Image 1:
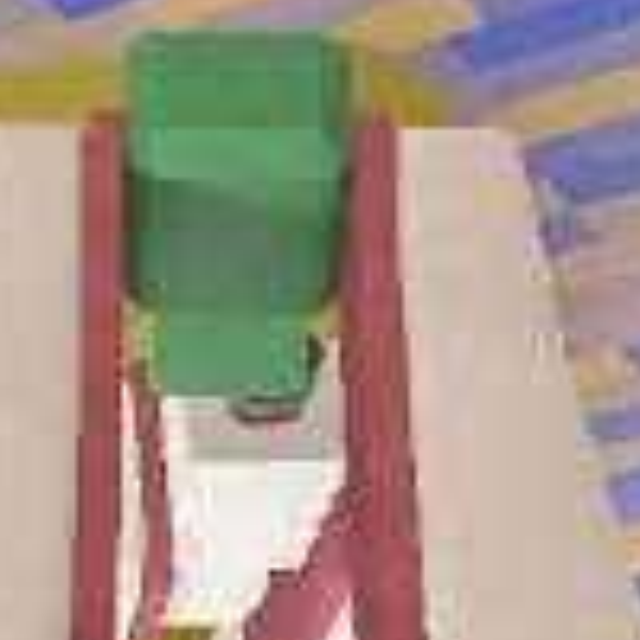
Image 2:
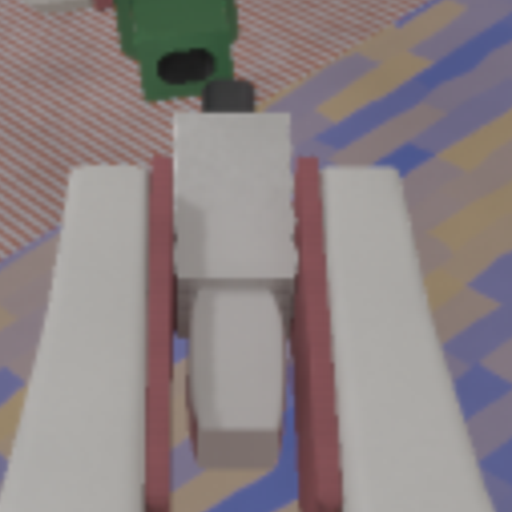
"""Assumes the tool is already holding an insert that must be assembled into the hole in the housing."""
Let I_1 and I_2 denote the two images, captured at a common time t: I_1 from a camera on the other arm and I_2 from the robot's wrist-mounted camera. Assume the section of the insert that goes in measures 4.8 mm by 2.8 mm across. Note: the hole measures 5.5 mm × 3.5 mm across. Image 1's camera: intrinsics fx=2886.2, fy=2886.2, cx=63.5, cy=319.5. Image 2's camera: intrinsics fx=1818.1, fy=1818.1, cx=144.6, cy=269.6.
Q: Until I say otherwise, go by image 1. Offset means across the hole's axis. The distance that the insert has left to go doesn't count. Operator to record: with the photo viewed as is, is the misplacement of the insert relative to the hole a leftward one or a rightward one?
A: Rightward

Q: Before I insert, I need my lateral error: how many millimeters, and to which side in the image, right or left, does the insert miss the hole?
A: 3 mm, right

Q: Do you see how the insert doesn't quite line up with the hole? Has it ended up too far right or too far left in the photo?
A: It's ended up too far right.

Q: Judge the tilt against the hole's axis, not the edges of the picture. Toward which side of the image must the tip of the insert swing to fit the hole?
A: Left

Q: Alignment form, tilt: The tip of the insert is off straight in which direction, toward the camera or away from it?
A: The tip is off straight by 8° toward the camera.

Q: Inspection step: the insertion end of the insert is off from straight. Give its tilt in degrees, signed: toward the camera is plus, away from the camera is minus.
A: 8°

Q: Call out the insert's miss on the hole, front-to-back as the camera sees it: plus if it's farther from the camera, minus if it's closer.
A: +2 mm

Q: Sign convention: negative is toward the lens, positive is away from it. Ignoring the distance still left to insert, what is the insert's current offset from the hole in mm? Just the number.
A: 2

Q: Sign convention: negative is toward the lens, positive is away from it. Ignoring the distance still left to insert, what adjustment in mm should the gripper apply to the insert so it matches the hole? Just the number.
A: -2
